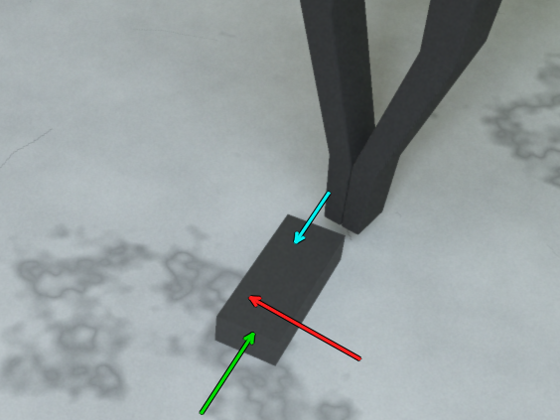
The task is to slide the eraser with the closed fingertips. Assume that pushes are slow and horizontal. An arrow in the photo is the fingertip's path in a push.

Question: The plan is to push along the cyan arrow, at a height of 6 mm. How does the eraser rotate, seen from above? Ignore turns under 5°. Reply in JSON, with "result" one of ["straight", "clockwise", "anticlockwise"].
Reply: {"result": "straight"}
